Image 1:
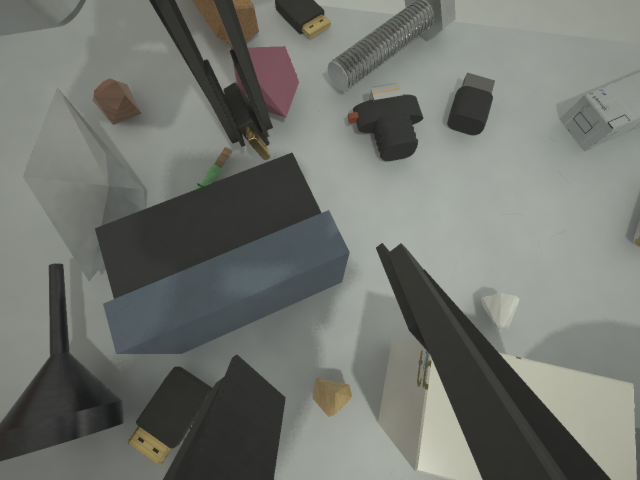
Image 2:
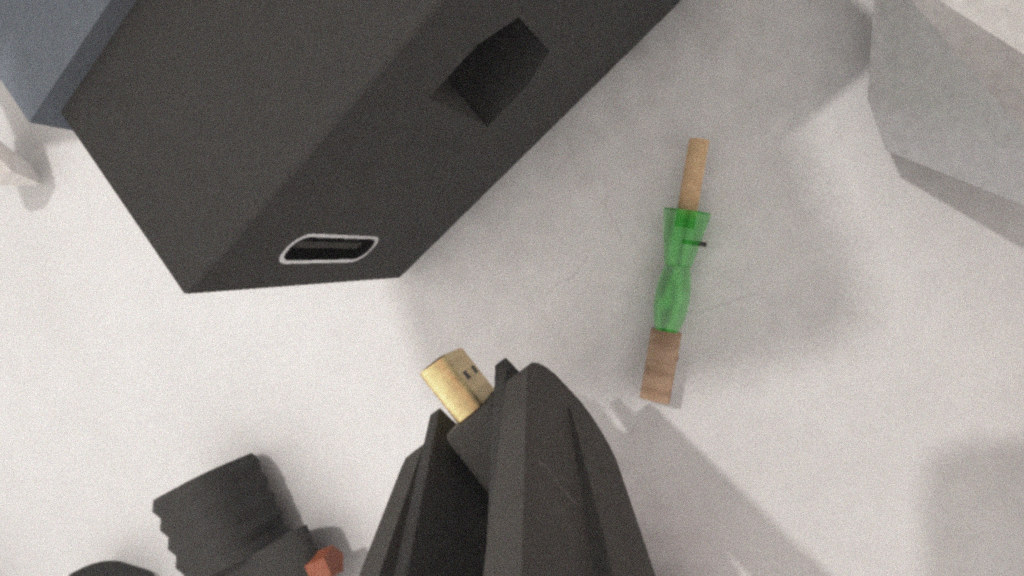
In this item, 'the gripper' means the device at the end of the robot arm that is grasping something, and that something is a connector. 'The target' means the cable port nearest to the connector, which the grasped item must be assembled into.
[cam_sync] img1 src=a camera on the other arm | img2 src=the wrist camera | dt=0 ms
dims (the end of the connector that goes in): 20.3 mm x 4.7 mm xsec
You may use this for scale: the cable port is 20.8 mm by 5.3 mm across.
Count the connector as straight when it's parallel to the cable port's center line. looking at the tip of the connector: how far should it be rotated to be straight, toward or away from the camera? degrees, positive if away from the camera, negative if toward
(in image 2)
+6°
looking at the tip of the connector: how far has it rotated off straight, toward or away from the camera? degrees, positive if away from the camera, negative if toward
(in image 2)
-6°
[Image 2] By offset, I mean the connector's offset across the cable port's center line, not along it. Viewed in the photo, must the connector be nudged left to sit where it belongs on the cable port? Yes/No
Yes
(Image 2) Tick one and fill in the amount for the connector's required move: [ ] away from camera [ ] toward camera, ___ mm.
Toward camera, 3 mm
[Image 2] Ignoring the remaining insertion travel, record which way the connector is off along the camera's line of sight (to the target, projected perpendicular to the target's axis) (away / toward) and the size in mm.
Away, 3 mm
